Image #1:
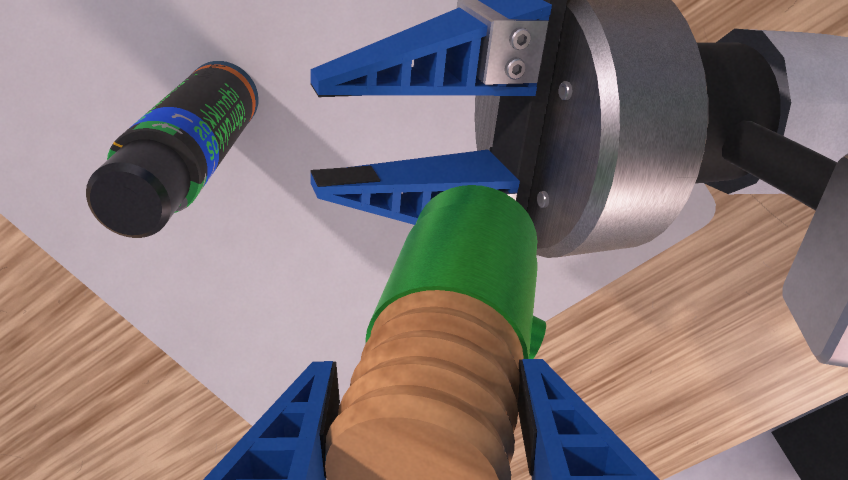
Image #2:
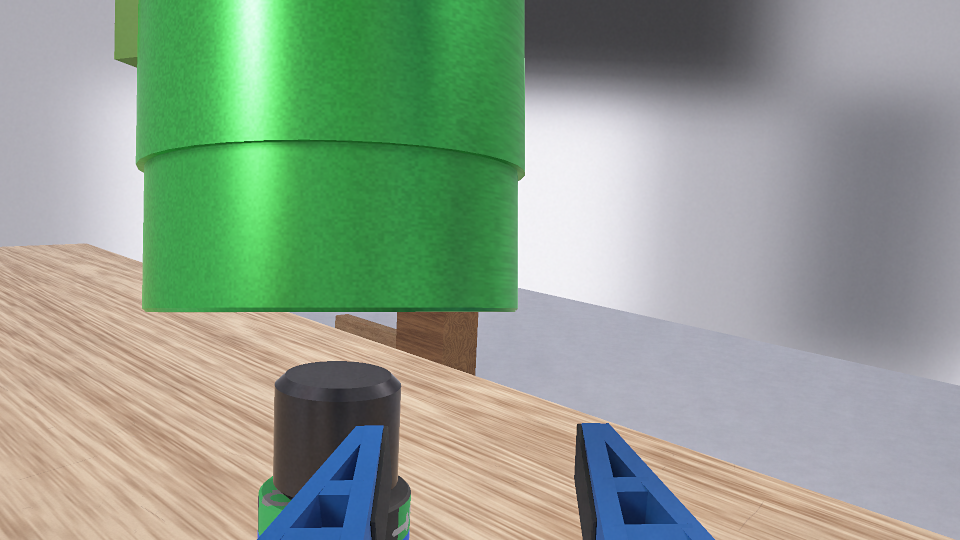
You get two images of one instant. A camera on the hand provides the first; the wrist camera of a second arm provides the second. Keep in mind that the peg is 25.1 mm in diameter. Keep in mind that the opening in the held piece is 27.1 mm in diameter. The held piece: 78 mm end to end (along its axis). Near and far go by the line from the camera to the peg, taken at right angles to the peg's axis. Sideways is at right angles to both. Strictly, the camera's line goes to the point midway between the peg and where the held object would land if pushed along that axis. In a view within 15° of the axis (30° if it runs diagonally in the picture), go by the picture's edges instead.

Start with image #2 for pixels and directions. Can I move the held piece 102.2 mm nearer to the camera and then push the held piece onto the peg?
Not yet. That move goes the wrong way. Swing the held piece's rear end 11.3 degrees nearer to the camera, pivoting on its leading end. Move the held piece 102.2 mm further from the camera. Then slide it straight on.
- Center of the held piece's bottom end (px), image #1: (475,240)
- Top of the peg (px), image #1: (126,204)
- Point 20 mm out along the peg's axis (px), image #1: (98,235)
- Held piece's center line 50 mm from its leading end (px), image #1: (441,368)
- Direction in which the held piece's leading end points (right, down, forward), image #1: [0.19, -0.50, 0.85]
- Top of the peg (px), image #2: (338,374)
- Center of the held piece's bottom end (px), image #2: (336,312)
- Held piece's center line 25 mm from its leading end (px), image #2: (337,24)
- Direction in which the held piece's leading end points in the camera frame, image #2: [0.00, 1.00, -0.05]
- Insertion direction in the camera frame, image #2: [-0.05, 0.99, 0.14]
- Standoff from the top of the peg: 33.0 mm
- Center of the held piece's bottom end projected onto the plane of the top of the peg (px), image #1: (467,188)

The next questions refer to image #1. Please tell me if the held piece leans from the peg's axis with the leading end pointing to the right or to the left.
Right

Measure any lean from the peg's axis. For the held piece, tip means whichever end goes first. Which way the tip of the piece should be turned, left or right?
It should be turned to the left.
